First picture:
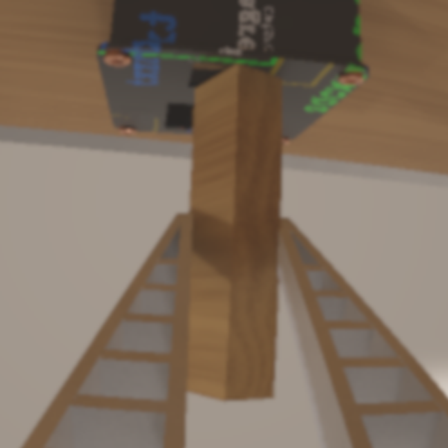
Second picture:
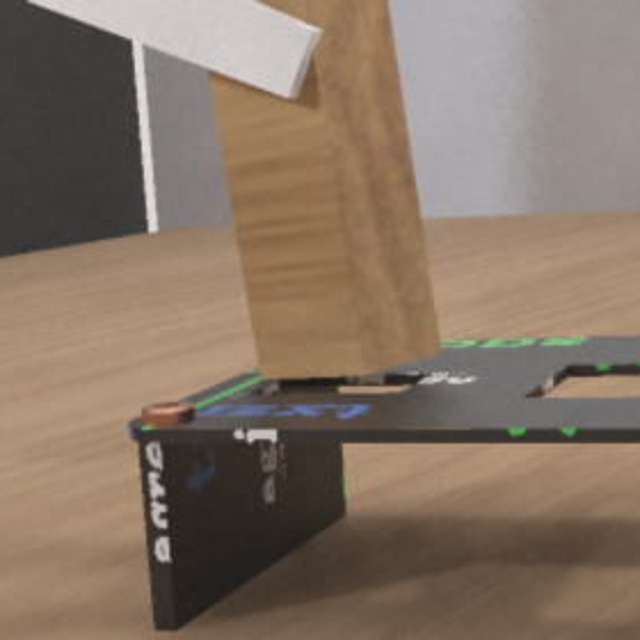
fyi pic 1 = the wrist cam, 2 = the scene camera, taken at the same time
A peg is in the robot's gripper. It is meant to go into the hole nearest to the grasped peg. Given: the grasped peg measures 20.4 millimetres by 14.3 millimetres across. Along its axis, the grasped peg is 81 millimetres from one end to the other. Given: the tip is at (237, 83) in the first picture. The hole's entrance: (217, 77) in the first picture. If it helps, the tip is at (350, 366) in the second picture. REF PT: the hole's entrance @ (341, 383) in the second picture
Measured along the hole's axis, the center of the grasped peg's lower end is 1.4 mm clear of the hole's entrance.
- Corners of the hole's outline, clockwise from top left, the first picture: (193, 62), (250, 67), (238, 91), (187, 87)
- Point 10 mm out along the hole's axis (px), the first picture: (216, 113)
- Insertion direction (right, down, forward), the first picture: [0.05, -0.99, 0.11]
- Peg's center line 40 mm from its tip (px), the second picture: (300, 64)
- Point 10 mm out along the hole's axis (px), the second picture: (336, 307)
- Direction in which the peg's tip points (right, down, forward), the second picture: [0.18, 0.96, 0.20]
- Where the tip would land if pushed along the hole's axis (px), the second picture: (350, 376)
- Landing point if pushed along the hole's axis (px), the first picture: (237, 78)
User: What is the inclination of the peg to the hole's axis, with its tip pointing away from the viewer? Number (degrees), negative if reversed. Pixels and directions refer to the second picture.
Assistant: -1
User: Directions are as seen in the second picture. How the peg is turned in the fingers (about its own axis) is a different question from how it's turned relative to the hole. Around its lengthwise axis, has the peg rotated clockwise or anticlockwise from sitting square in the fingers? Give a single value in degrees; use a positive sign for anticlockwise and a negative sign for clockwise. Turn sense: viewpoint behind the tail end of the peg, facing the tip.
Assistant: -30
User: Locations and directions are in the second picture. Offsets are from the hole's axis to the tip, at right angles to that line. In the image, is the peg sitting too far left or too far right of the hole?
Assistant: Right
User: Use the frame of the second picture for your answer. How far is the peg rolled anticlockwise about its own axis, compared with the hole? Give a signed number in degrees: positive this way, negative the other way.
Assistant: -26
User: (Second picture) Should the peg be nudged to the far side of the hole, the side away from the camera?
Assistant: No
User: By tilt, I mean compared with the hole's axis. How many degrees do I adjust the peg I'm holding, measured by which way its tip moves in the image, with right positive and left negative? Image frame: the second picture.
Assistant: -6°
